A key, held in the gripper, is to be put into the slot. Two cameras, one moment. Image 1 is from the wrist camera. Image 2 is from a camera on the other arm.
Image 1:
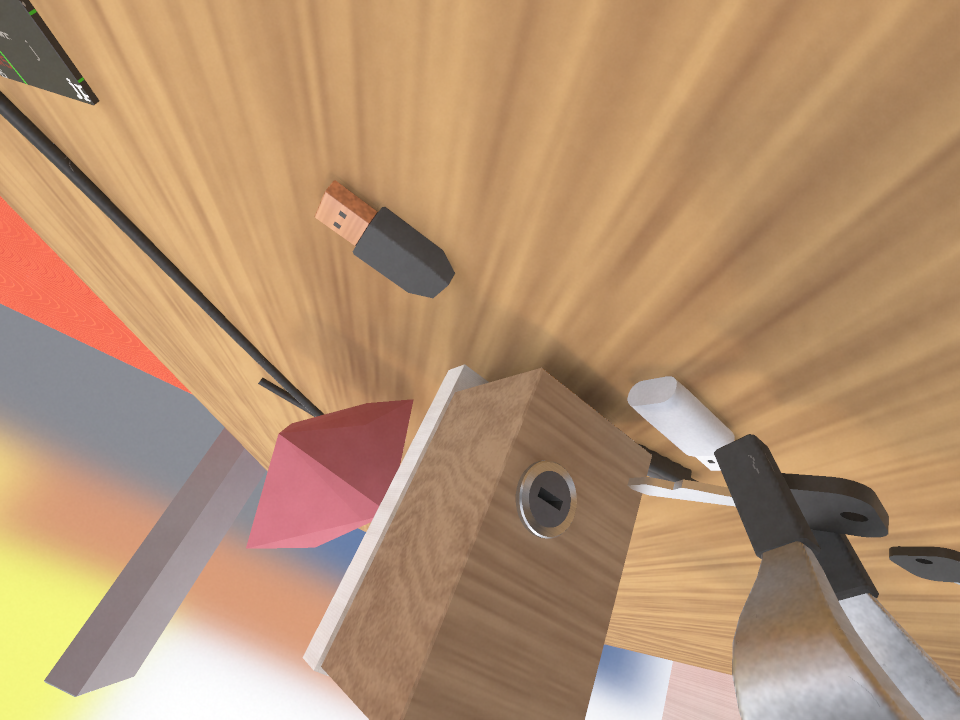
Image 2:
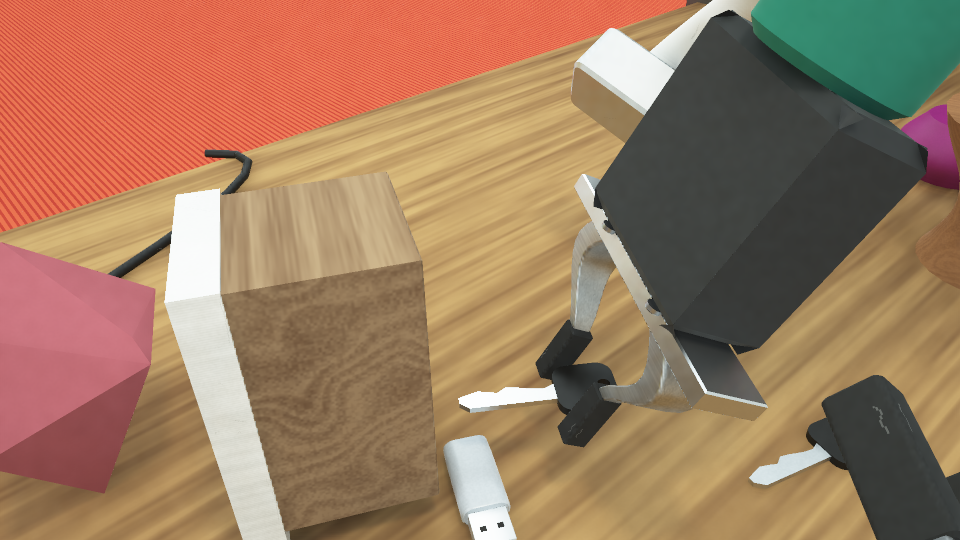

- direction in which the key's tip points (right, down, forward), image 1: [-0.65, 0.09, 0.76]
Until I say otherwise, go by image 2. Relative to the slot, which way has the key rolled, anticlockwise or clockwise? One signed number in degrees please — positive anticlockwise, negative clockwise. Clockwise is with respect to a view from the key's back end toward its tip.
1
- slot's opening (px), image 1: (550, 498)
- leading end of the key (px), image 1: (630, 483)
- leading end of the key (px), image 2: (459, 403)
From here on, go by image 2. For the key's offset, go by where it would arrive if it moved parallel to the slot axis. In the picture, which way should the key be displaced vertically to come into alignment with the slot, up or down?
Up
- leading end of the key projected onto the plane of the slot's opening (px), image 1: (602, 483)
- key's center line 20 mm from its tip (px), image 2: (523, 395)
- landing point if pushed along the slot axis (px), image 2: (429, 409)
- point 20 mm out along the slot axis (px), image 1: (614, 502)
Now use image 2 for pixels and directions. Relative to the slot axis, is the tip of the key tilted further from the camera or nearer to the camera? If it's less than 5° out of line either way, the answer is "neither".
further
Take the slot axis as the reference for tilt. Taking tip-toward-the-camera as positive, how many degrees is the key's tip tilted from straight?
-7 degrees
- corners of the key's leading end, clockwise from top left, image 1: (629, 478), (633, 481), (631, 489), (627, 485)
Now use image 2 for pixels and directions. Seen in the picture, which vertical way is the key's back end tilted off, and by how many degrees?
Down, 5°
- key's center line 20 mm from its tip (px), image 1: (711, 492)
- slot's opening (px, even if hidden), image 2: (417, 350)
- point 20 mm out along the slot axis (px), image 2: (479, 338)
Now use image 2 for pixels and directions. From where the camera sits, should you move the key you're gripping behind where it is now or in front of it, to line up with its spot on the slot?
Behind
